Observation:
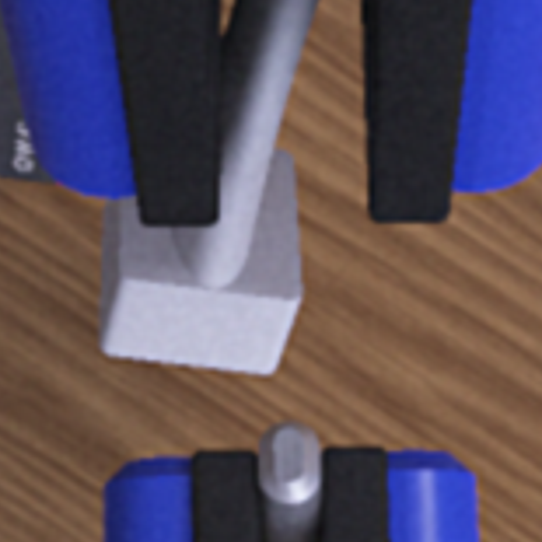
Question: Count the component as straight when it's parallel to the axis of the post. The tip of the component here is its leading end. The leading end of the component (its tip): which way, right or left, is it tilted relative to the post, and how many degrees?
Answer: Left, 15°
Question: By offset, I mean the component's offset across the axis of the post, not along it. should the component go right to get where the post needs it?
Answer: yes
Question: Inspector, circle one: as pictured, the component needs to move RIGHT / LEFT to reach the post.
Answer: Right
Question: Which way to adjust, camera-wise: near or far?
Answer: Near.
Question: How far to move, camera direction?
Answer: 9 mm toward the camera.
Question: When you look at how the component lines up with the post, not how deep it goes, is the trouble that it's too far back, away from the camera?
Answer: Yes
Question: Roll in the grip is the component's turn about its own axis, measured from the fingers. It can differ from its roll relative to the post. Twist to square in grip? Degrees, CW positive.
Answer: +2°
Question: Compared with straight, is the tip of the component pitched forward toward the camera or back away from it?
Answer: The tip is pitched forward toward the camera.
